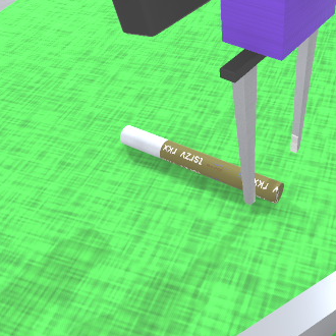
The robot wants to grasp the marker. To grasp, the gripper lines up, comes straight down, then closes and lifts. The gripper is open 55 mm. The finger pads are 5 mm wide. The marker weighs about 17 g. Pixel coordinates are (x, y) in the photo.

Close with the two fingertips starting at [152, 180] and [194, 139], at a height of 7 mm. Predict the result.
It's held firmly, and lifts cleanly.
